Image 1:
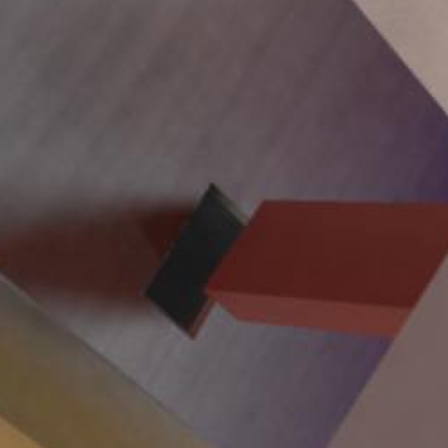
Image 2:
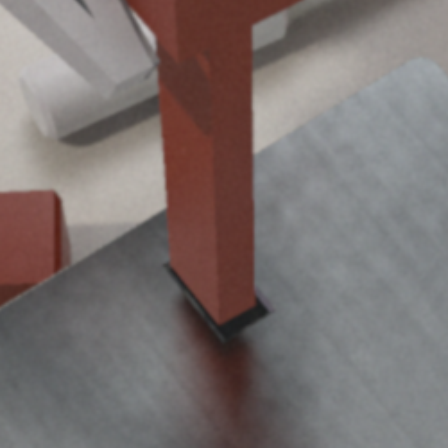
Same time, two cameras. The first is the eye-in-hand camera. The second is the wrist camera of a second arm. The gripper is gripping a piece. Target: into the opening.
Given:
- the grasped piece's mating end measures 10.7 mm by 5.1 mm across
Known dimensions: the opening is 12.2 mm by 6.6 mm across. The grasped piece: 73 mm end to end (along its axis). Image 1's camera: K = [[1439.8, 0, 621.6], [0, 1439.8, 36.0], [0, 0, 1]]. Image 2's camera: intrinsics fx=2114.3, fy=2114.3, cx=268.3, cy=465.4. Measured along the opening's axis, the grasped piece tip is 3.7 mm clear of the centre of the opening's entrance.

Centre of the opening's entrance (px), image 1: [202, 260]
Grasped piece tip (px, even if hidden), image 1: [245, 259]
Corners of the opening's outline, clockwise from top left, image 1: [212, 189], [252, 229], [192, 332], [148, 293]
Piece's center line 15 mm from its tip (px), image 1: [344, 265]
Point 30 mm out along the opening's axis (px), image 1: [433, 264]
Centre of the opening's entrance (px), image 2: [219, 287]
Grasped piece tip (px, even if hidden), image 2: [212, 288]
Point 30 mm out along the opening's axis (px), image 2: [209, 152]
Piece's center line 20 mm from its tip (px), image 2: [208, 184]
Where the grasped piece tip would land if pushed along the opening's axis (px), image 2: [213, 303]
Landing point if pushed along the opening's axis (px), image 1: [220, 258]
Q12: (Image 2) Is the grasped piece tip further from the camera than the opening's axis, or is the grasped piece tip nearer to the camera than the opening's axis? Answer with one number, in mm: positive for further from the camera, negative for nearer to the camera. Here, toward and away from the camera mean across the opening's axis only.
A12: -2.1
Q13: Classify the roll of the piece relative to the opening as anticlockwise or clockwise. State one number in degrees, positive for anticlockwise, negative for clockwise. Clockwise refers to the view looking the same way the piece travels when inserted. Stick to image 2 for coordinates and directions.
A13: -1
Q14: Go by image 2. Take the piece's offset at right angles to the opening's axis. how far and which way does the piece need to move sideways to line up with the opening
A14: 0.8 mm right
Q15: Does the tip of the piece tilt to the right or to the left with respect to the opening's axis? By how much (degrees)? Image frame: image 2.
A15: 1° left
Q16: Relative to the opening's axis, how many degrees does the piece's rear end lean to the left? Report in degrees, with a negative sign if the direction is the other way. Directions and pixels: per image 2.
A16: -1
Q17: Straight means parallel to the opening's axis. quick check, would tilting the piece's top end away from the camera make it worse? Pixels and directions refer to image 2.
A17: yes
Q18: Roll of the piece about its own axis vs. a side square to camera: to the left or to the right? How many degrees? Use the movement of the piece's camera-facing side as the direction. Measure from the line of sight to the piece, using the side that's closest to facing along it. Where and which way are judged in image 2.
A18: 31° right
